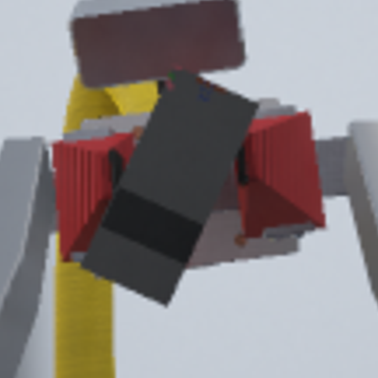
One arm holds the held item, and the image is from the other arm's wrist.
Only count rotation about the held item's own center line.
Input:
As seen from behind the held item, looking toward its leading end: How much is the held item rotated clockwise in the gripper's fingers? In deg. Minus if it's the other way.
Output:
-31
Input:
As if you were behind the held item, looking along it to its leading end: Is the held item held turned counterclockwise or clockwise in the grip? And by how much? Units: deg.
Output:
counterclockwise, 31°
